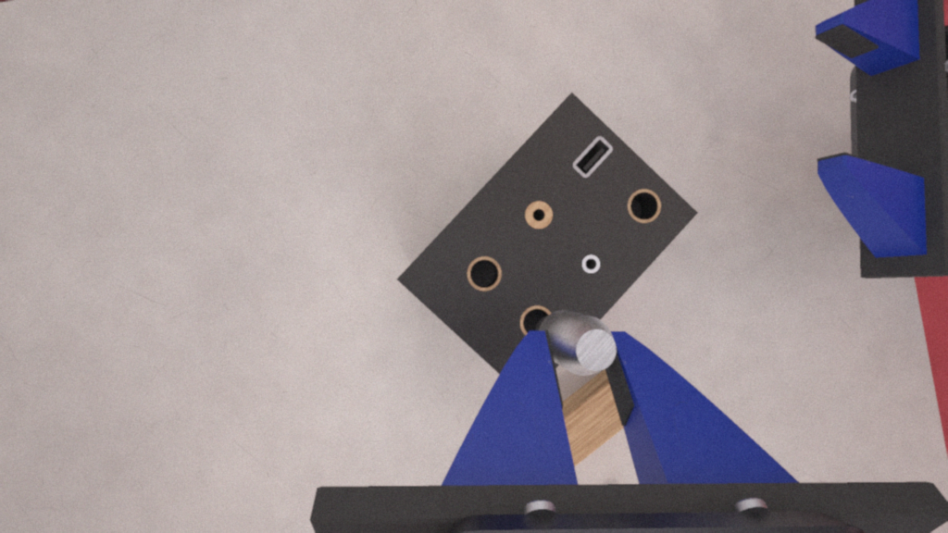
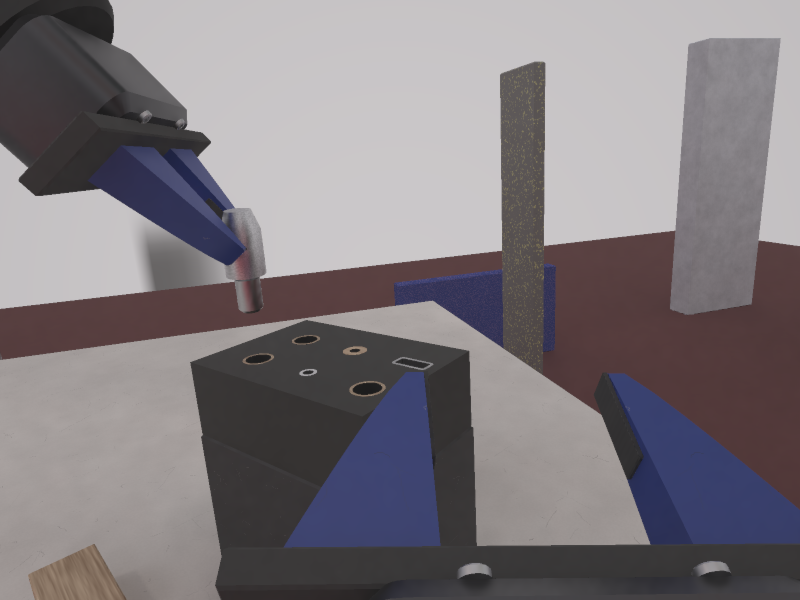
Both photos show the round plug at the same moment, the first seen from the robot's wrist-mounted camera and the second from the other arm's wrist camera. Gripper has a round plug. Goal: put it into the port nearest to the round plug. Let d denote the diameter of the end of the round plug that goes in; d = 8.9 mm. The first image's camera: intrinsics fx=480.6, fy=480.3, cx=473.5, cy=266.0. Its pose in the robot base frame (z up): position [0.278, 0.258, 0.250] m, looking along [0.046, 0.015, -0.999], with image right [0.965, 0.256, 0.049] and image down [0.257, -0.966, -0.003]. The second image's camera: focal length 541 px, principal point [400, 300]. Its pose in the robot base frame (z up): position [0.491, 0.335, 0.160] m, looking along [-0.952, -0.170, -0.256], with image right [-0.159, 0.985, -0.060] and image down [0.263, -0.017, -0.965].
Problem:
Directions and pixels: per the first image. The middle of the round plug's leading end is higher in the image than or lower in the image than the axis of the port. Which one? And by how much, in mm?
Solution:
0 mm
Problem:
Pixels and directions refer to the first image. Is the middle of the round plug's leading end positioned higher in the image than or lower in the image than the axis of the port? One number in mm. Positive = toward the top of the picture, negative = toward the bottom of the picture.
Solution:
0
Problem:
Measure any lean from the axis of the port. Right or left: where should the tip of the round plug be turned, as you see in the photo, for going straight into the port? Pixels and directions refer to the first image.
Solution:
right
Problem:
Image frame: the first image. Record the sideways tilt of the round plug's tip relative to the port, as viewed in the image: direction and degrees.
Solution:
Left, 4.7°
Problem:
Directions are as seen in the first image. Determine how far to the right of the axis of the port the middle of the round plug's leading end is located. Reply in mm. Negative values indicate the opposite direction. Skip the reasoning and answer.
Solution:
0
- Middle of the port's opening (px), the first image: [537, 322]
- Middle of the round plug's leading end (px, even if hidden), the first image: [548, 330]
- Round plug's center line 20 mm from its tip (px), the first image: [570, 339]
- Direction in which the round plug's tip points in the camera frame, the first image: [-0.13, 0.01, 0.99]
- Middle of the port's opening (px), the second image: [258, 358]
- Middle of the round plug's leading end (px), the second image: [251, 310]
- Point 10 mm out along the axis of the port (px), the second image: [255, 333]
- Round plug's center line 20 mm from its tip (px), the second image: [244, 258]
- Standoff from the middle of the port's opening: 19 mm
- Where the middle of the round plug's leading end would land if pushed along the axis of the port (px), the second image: [258, 359]
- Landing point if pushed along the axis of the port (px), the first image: [537, 322]
